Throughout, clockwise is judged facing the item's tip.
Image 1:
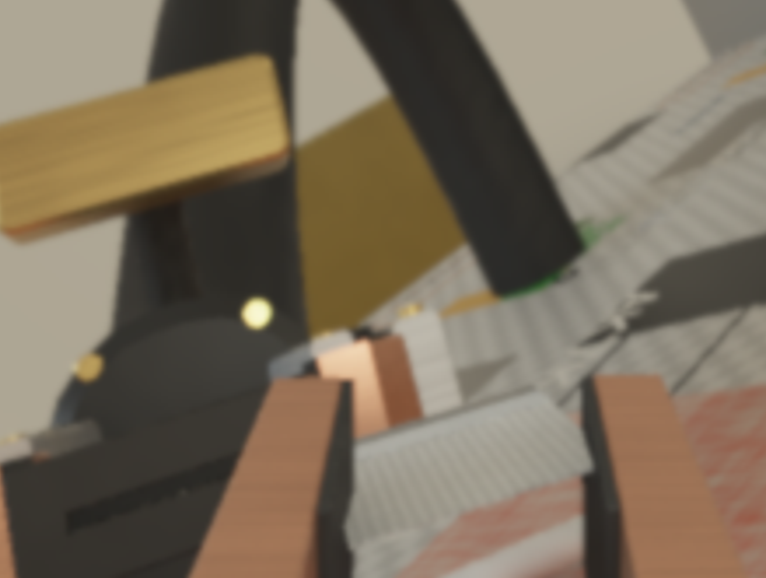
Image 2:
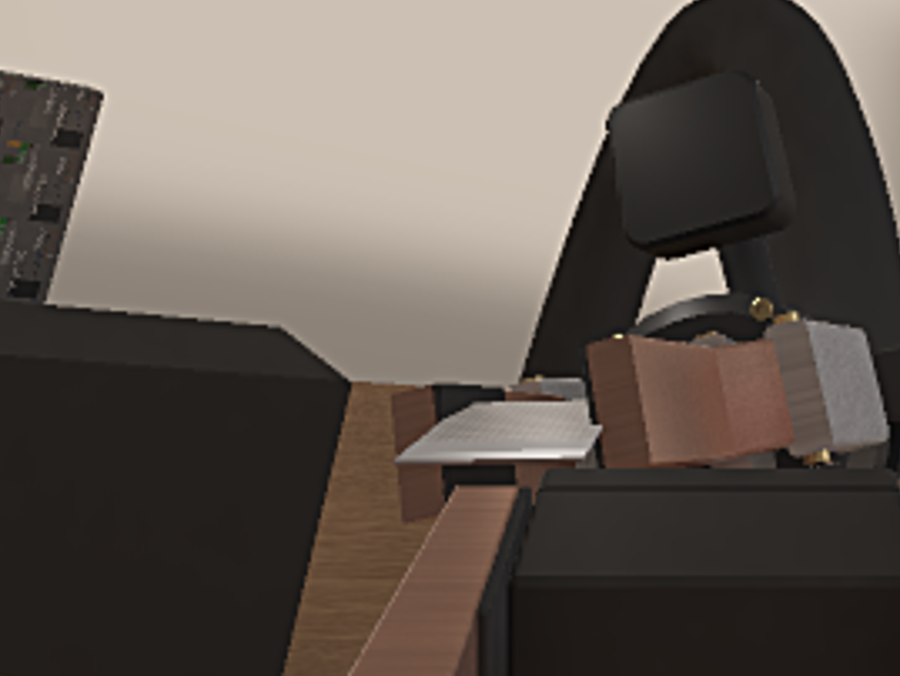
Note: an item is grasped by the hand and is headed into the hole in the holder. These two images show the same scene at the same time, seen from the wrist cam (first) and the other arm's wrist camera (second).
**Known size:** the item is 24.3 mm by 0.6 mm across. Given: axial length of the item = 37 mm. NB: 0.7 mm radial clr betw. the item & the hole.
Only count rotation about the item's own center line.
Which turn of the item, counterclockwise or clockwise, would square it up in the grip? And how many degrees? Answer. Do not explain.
14 degrees counterclockwise
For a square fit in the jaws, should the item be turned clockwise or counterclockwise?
Counterclockwise
